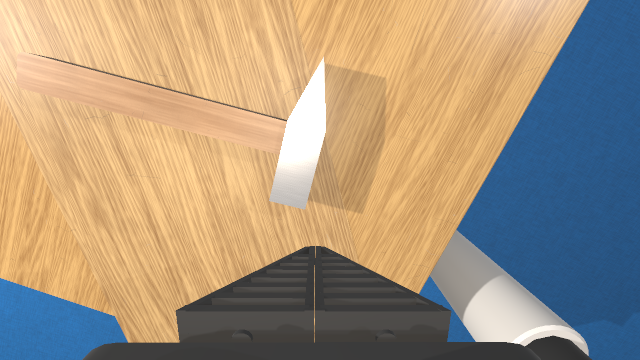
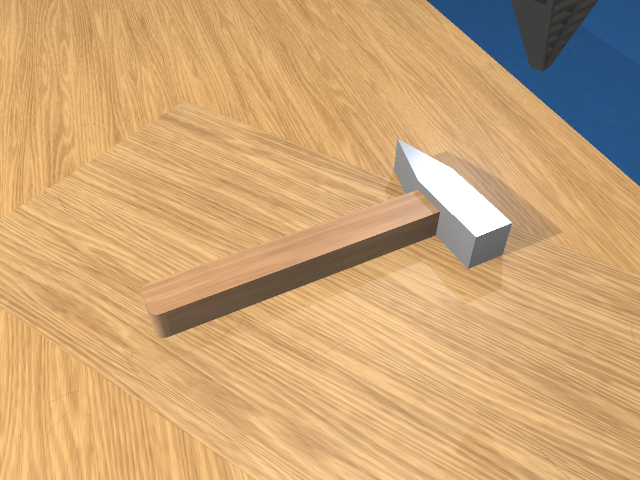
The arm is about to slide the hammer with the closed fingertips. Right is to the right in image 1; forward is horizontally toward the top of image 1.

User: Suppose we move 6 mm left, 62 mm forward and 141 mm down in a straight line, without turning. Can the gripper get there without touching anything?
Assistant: No.
